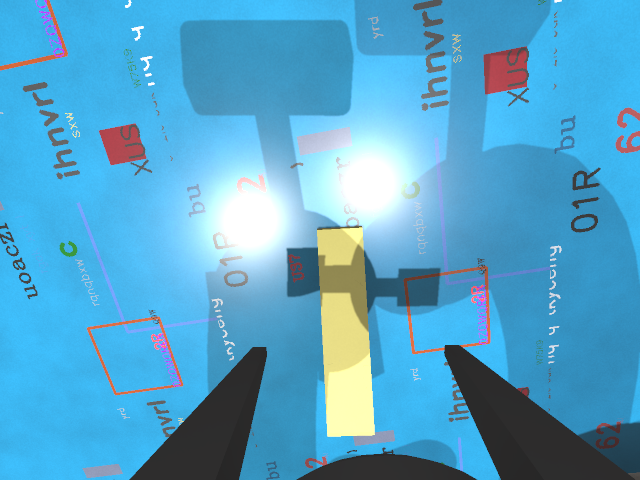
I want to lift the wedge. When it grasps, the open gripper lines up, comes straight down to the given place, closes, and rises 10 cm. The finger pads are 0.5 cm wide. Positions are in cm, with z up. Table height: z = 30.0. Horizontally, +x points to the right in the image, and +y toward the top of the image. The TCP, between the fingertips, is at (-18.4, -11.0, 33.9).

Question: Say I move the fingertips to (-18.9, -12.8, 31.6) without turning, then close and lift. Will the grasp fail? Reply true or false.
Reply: false

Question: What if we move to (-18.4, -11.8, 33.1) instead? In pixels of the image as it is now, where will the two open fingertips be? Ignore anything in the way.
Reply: (269, 354) and (435, 353)
